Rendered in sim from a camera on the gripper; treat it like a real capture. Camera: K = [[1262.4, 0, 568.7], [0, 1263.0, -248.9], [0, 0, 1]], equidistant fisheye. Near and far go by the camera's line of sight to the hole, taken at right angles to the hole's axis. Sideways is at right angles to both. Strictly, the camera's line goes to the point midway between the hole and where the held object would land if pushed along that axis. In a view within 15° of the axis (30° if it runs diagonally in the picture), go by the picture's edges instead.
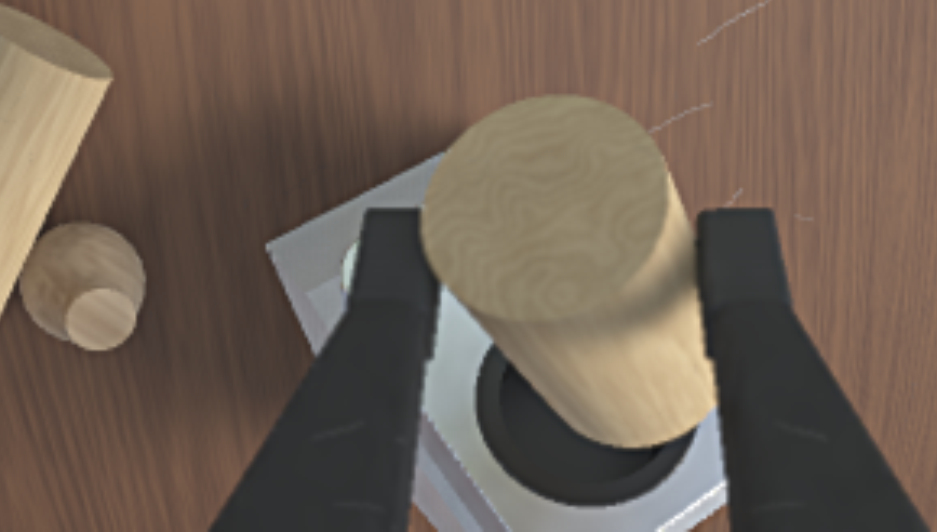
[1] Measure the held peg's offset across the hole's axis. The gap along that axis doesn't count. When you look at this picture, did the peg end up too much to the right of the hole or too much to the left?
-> right

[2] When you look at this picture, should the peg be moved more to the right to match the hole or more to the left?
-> left

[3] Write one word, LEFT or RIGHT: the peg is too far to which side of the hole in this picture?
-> RIGHT

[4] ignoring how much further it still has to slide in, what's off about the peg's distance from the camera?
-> it's too close

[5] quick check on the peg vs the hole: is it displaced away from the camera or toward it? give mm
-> toward the camera, 3 mm

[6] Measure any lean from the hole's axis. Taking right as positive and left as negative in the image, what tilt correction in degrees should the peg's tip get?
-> -20°
